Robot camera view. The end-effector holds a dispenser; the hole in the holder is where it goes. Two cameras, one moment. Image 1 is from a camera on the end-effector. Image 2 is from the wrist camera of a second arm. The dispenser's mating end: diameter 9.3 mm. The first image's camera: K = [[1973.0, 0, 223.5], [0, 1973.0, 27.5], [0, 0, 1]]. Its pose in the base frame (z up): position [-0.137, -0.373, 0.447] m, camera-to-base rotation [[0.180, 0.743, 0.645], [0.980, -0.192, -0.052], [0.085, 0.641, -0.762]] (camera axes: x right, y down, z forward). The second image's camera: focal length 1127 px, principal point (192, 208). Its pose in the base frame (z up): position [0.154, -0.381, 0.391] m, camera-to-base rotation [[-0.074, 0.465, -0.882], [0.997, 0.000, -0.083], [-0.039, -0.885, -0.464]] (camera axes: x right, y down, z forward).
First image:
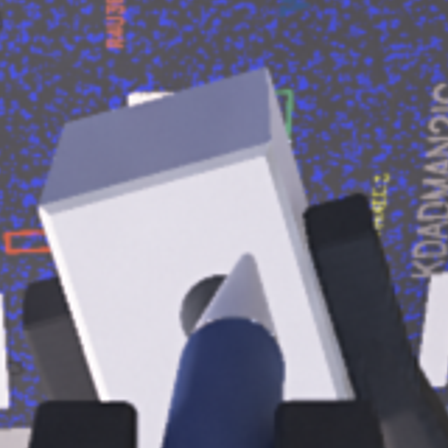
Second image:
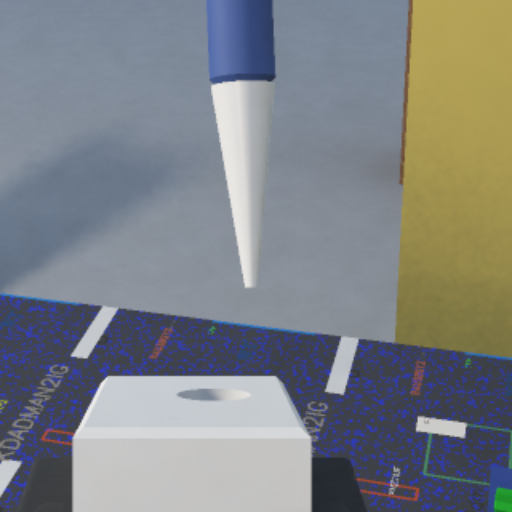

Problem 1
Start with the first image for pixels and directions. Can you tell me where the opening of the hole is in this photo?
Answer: (223, 315)
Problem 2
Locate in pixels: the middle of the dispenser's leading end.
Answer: (247, 261)
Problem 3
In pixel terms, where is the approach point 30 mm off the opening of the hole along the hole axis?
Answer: (221, 427)
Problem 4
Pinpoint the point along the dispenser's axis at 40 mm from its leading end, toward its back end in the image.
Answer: (226, 410)
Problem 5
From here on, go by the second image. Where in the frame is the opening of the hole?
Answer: (213, 394)
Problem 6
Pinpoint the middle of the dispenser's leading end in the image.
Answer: (251, 286)
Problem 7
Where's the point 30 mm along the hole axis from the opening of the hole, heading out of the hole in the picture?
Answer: (213, 172)
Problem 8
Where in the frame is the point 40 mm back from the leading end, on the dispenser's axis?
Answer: (239, 11)
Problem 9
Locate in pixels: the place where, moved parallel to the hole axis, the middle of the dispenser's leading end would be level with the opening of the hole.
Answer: (251, 382)
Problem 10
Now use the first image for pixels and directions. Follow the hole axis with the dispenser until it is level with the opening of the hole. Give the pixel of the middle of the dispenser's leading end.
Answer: (246, 219)
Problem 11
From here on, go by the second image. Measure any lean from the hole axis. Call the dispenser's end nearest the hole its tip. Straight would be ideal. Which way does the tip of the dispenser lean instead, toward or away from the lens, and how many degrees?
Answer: Toward the lens, 2°
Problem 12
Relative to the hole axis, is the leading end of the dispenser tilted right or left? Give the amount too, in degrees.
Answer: Right, 2 degrees
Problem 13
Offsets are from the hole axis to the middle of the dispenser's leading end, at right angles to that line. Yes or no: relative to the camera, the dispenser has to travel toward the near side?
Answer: Yes
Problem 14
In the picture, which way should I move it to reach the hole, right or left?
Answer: left
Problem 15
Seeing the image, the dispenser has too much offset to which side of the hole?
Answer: The right
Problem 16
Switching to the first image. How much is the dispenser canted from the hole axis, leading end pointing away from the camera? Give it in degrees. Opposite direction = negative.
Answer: 1
